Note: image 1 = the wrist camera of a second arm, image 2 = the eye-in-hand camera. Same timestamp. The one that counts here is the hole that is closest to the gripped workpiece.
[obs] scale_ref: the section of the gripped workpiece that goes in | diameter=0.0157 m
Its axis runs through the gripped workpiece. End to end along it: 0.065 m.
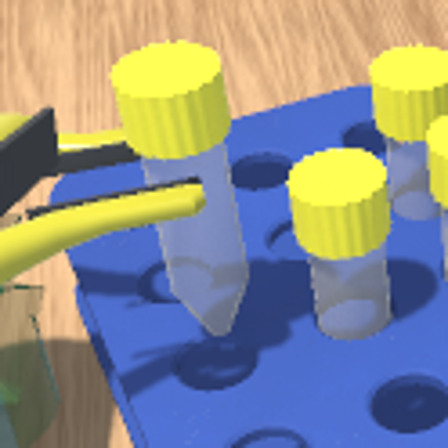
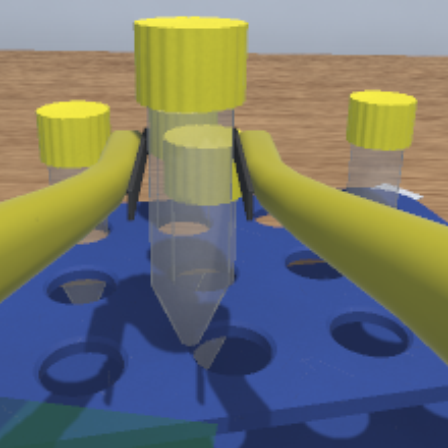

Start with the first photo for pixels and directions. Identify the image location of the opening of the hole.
(217, 359)
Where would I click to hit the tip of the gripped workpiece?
(220, 330)
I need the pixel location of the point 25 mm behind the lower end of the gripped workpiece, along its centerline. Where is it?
(201, 238)
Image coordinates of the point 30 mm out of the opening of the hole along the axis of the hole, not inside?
(193, 246)
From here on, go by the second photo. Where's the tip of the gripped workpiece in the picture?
(190, 340)
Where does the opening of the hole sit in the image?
(232, 346)
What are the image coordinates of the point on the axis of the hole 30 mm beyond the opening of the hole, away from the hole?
(236, 212)
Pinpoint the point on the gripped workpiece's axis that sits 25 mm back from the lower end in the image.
(190, 231)
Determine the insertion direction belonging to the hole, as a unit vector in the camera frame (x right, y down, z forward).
[-0.01, 0.94, 0.33]
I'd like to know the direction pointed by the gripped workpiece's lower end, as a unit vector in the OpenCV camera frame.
[-0.01, 0.94, 0.33]
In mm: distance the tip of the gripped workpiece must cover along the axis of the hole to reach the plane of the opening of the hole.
0 mm
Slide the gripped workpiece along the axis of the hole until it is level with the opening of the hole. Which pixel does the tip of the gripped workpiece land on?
(190, 340)
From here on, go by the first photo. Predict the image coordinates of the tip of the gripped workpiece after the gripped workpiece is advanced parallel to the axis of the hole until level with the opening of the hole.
(220, 330)
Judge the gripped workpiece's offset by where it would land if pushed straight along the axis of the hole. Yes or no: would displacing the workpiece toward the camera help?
Yes
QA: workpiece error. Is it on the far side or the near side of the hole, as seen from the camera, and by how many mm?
Far side, 9 mm
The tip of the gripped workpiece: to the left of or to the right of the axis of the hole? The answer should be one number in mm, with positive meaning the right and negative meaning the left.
+2
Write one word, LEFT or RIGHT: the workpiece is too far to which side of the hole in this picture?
RIGHT
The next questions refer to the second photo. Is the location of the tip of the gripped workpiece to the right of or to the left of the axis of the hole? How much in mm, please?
9 mm left
